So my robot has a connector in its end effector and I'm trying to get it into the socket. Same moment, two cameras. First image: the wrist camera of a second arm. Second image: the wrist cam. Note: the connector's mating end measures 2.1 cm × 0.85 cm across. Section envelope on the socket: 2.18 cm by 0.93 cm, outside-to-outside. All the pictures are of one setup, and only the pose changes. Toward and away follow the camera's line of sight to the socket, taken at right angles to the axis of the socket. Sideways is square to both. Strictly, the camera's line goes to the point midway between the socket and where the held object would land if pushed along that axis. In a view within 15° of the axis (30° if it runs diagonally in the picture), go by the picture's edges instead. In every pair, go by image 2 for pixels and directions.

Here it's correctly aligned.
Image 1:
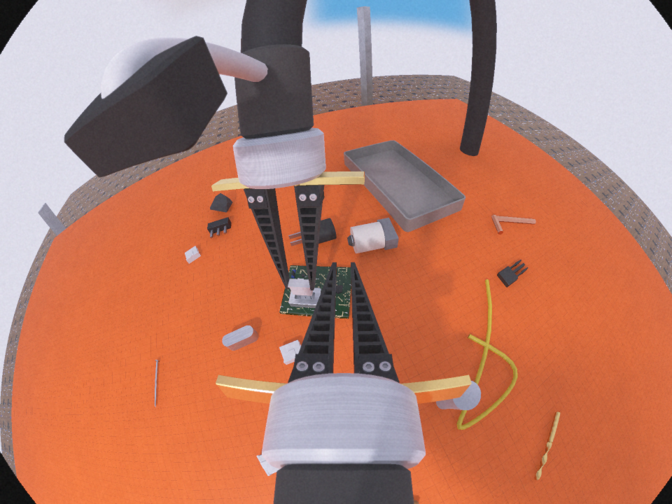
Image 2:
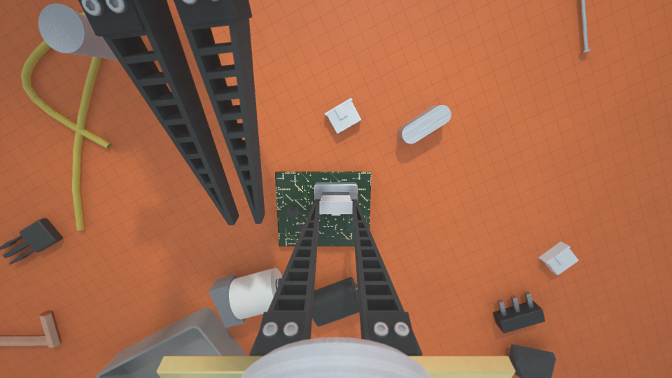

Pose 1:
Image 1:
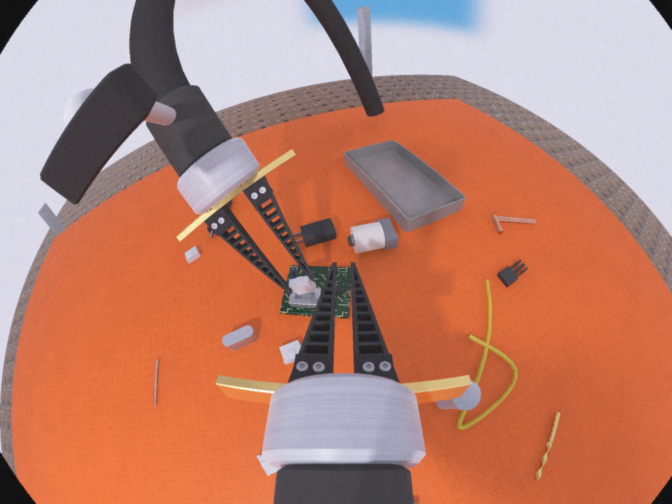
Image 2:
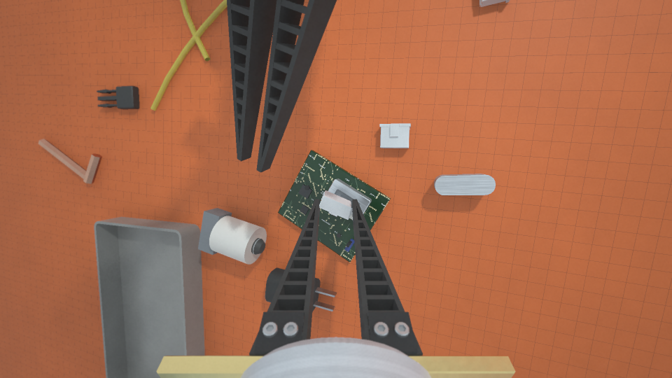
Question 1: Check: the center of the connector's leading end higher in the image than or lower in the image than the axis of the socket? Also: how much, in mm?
Higher, 4 mm
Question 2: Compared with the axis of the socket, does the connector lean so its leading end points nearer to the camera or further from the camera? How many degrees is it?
Further, 11 degrees
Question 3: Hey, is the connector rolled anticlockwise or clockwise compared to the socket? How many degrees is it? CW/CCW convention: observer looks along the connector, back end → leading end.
Anticlockwise, 5 degrees
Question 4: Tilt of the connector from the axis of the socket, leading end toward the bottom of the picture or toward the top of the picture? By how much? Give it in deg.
Up, 15 degrees
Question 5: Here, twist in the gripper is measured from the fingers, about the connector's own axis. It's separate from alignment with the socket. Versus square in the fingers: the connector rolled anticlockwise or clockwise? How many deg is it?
Clockwise, 24 degrees
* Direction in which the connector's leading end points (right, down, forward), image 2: [0.00, -0.24, 0.97]

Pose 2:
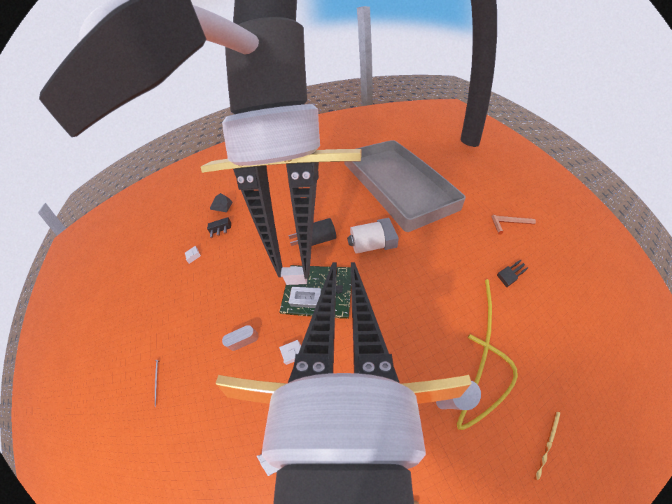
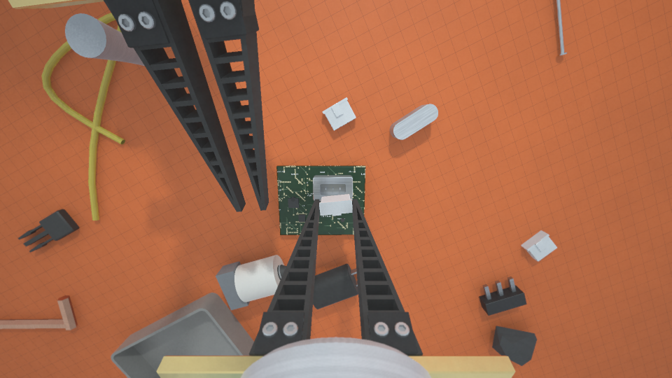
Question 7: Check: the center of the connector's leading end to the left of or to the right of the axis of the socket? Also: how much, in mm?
Right, 2 mm
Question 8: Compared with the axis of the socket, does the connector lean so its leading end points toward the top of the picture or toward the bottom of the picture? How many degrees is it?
Down, 1 degree
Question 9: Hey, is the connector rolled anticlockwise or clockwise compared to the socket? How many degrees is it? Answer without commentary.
Anticlockwise, 6 degrees
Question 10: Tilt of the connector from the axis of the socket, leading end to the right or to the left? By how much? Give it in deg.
0 degrees
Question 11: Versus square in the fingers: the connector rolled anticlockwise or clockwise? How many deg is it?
Anticlockwise, 6 degrees
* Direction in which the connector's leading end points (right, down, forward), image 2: [0.00, -0.24, 0.97]
